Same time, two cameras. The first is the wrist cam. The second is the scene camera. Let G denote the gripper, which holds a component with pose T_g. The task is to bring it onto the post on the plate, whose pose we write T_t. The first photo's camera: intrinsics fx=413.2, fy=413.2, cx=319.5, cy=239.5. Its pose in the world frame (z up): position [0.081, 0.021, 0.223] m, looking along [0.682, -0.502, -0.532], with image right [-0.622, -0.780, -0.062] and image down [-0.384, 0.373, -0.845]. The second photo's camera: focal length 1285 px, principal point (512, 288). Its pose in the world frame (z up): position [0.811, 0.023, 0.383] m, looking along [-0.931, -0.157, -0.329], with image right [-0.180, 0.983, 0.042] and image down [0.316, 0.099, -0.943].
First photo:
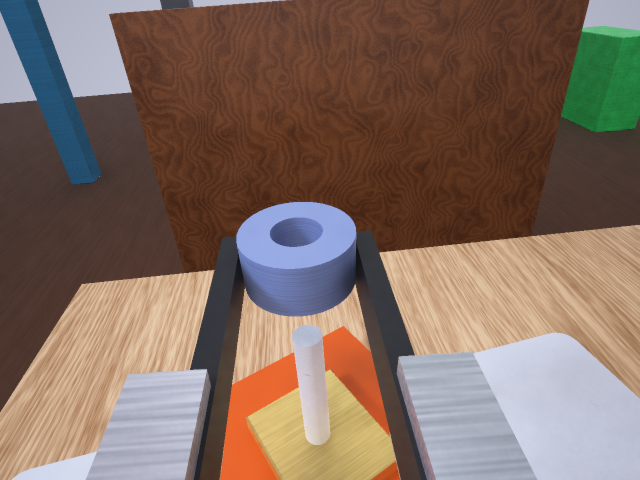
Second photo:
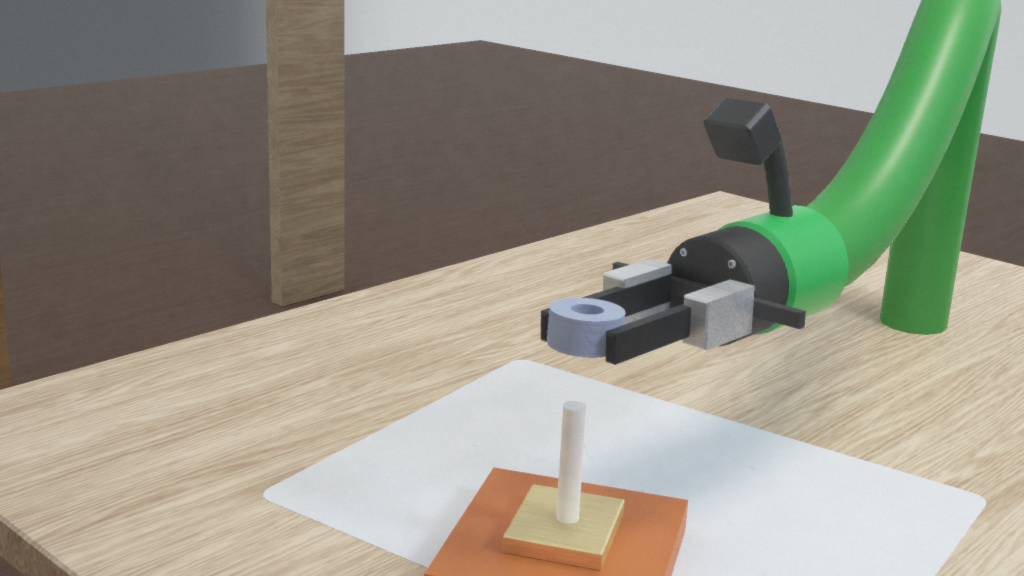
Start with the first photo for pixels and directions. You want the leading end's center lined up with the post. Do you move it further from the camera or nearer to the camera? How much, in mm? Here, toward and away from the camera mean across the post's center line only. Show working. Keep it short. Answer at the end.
The first photo: leading end at (300, 277), post at (307, 335)
The second photo: leading end at (584, 345), post at (574, 405)
Let g be the gap along the axis, d the offset away from the first photo's camera, and s the offset to the right in the first photo
s ≈ -0.1 mm
In the first photo it looks 20.5 mm out along the axis: 0.71 g + 0.71 d = 20.5
In the second photo it looks 32.2 mm out along the axis: 0.91 g - 0.32 d + 0.26 s = 32.2
Solving: g = 33.7 mm, d = -4.8 mm
So: further, 4.8 mm
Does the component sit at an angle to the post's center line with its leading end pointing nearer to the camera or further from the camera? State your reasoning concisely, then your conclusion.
Leading end at (300, 277)
10 mm back along its center line: (298, 255)
If it were straight, that would be at (298, 254)
The difference has a component of 0.8 px nearer to the camera
At about 1.61 px/mm, that's 0.8 / 1.61 = 0.5 mm
Its top leans asin(0.5 / 10) = 3° that way, so its leading end points further from the camera
So: further
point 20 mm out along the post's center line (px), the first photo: (303, 298)
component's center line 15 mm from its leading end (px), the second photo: (586, 318)
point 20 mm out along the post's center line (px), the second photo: (576, 371)
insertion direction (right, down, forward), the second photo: [-0.04, 0.94, 0.33]
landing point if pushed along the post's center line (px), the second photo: (580, 403)
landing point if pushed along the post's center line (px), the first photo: (307, 343)
